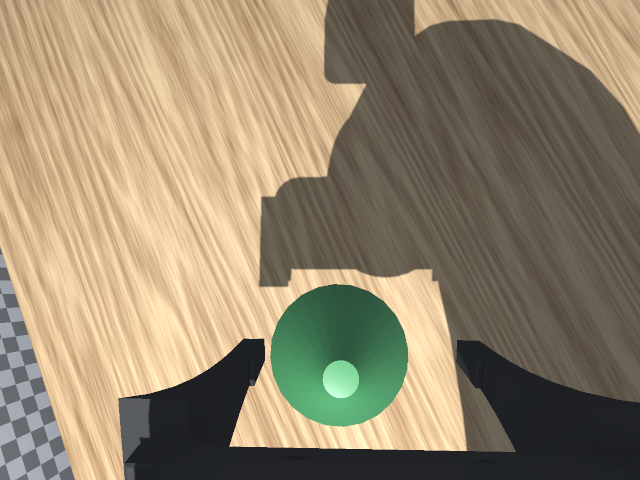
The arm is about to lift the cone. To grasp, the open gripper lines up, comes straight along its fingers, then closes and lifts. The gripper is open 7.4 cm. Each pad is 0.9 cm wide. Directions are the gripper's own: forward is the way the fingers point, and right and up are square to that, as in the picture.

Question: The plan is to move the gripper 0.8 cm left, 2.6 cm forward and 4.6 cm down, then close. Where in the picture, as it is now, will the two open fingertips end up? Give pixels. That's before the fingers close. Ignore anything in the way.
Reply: (262, 417) and (417, 419)

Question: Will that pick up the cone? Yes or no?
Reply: No
